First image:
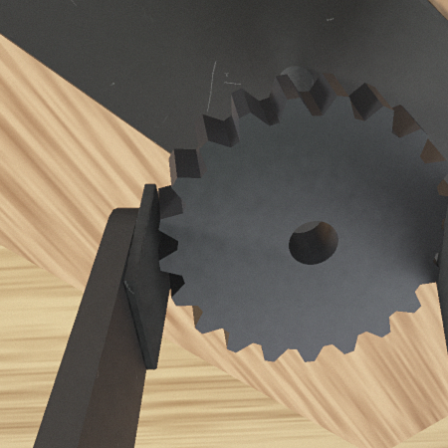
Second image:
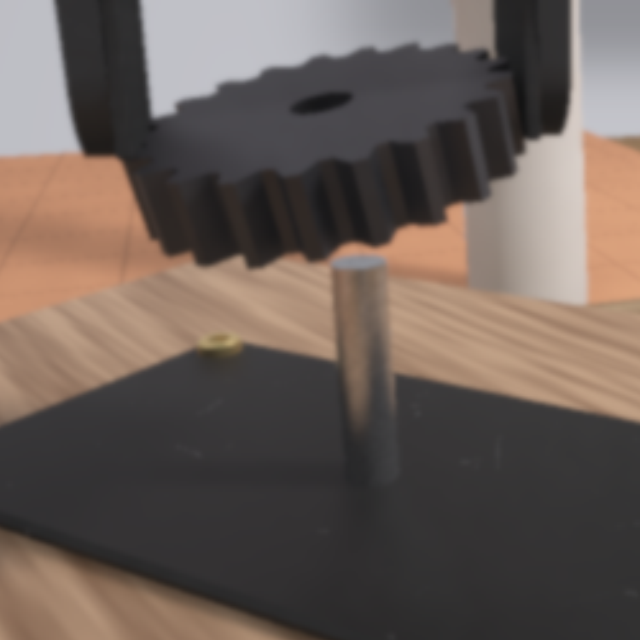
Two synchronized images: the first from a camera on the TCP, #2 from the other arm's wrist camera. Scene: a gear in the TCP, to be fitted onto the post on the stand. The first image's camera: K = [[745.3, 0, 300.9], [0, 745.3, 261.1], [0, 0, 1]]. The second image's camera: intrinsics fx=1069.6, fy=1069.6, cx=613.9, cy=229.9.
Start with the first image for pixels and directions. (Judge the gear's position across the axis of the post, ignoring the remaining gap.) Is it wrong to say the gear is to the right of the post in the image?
No
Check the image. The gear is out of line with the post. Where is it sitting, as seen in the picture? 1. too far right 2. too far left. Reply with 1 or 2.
1
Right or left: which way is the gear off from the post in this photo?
It's off to the right.
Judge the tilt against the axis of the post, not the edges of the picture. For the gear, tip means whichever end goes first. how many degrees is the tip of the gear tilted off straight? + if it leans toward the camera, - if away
-10°
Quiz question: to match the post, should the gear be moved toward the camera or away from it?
Toward it
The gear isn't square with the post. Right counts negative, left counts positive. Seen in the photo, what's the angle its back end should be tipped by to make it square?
11°
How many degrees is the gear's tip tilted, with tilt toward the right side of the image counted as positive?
-11°
